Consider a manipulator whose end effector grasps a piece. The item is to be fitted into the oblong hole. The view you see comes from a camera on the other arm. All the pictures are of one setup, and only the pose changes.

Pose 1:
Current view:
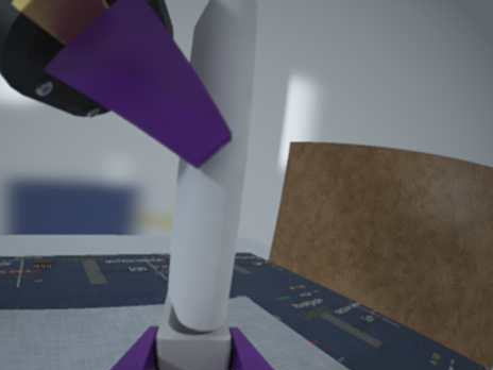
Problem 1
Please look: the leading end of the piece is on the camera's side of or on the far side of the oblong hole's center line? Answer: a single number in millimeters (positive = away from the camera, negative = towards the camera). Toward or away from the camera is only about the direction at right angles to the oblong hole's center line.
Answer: -4.6

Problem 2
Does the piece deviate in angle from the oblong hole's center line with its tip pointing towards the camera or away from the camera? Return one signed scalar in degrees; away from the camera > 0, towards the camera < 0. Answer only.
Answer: 1

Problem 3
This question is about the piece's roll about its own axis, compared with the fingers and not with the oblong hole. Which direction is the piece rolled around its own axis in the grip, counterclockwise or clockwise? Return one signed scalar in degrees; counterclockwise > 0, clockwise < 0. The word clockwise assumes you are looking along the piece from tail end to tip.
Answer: 19
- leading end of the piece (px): (193, 307)

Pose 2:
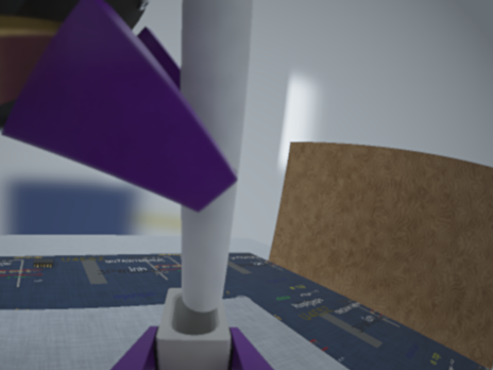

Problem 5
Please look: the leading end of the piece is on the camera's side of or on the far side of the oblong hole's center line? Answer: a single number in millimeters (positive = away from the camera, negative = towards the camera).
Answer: 11.5

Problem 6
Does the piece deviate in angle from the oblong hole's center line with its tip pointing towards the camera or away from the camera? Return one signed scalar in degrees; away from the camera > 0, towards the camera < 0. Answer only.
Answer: 27

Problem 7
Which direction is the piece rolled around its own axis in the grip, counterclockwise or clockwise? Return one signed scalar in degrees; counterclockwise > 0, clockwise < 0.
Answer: 0
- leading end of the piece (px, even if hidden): (201, 279)

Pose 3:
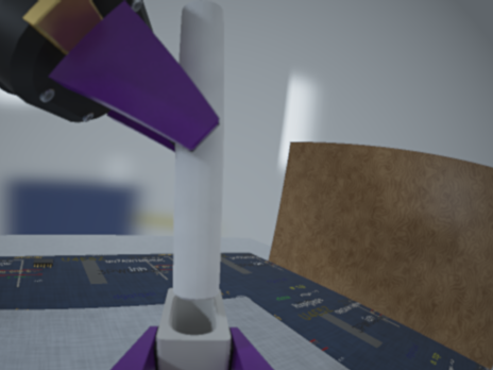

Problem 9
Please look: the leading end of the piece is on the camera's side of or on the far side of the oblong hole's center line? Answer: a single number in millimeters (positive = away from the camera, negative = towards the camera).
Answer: 2.3

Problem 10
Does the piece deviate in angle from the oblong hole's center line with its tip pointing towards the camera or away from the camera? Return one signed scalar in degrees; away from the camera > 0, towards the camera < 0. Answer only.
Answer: -3

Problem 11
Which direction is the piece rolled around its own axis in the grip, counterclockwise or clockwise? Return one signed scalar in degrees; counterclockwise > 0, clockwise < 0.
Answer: 0
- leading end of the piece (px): (196, 285)

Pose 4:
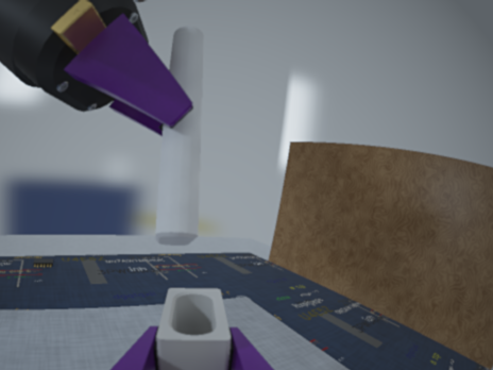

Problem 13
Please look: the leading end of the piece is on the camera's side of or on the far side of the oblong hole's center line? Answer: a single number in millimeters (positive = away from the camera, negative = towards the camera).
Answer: 12.0

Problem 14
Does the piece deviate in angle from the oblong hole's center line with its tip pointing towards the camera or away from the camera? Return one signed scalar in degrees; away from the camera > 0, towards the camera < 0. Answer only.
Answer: -18

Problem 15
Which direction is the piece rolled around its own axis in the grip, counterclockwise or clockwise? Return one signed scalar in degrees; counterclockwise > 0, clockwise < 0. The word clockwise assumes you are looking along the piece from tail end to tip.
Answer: 8
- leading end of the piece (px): (175, 241)

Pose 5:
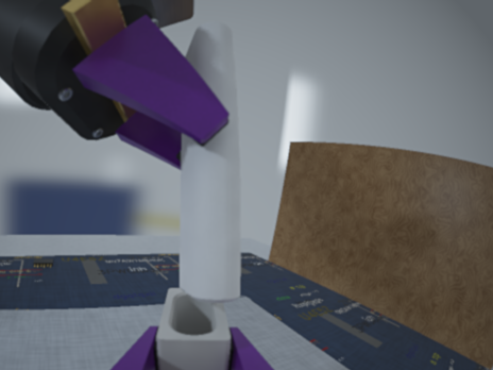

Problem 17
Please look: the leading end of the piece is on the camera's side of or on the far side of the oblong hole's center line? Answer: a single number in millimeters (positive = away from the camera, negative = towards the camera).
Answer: -3.7

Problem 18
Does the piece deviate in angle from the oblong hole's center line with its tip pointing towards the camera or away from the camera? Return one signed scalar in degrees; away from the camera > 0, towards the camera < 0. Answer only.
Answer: -14

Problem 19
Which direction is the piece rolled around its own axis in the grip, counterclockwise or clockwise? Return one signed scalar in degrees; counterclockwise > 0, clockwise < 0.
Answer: 15
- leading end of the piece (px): (206, 294)

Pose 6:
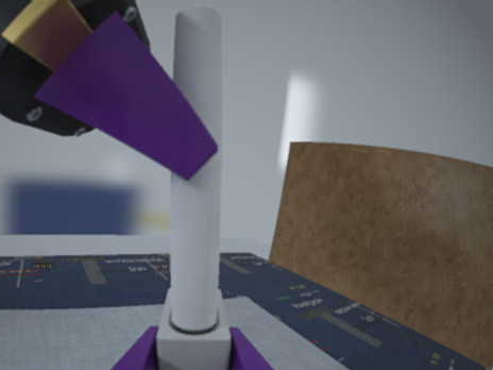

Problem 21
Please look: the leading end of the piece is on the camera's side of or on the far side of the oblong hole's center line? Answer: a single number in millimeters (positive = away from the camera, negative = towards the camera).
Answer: 0.0

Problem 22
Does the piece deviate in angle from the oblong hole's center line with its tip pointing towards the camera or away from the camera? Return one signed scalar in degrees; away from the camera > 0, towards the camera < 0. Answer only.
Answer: 0

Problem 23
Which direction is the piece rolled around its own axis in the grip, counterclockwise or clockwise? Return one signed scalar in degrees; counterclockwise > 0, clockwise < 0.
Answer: 0
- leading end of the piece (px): (194, 309)
